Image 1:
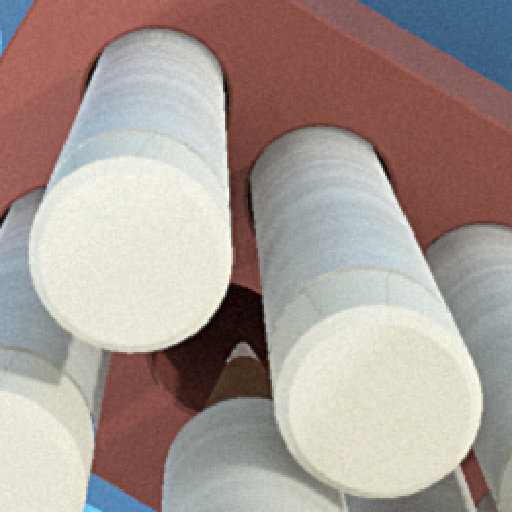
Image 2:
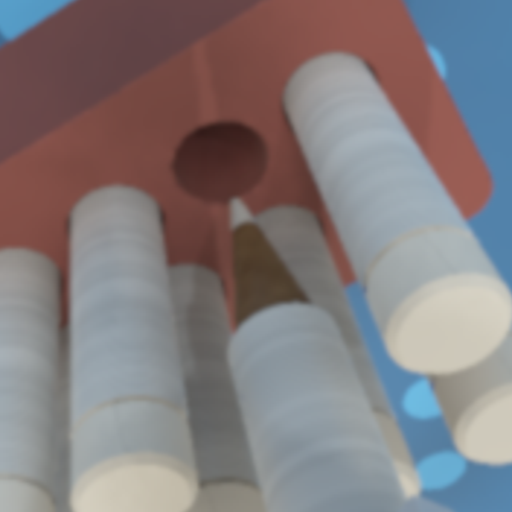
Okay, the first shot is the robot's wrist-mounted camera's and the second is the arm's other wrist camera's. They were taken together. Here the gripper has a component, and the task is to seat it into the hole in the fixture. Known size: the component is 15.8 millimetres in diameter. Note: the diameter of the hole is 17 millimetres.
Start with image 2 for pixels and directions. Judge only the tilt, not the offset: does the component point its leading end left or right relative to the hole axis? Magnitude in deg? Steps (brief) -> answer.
Leading end at [236, 201]
50 mm back along its center line: [315, 441]
If it were straight, that would be at [300, 438]
The difference has a component of 13.1 px right
At about 8.08 px/mm, that's 13.1 / 8.08 = 1.6 mm
Its rear end leans asin(1.6 / 50) = 2° that way, so its leading end points left
=> left, 2 deg

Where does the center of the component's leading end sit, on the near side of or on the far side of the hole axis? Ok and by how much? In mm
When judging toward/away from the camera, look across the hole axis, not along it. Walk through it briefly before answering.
Image 2: leading end at [236, 201], hole at [221, 164]
Image 1: leading end at [242, 349], hole at [221, 351]
Let g be the gap along the axis, d the offset away from image 2's camera, and s the offset to the right in image 2
s ≈ 0.7 mm
In image 2 it looks 6.8 mm out along the axis: 0.56 g + 0.83 d = 6.8
In image 1 it looks -0.2 mm out along the axis: 0.38 g - 0.58 d - 0.72 s = -0.2
Solving: g = 6.6 mm, d = 3.8 mm
=> far side, 3.8 mm

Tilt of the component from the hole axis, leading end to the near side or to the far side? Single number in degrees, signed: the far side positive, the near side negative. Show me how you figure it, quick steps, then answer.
If it were straight, the component would be seen about 37° from end-on
It's seen about 38° from end-on
Its rear end leans 38 - 37 = 1° to the far side, so its leading end points to the near side
=> -1
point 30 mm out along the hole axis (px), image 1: [223, 471]
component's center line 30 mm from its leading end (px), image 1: [250, 463]
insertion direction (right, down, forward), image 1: [0.09, -0.16, 0.98]
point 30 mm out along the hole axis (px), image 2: [251, 276]
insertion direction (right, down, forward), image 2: [-0.17, -0.53, 0.83]
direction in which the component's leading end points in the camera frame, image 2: [-0.21, -0.55, 0.81]
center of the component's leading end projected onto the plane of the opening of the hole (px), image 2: [230, 180]
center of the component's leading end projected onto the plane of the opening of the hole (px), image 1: [241, 327]

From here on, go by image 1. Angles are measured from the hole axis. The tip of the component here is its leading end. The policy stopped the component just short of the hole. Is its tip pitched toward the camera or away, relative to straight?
Its tip is pitched away from the camera.
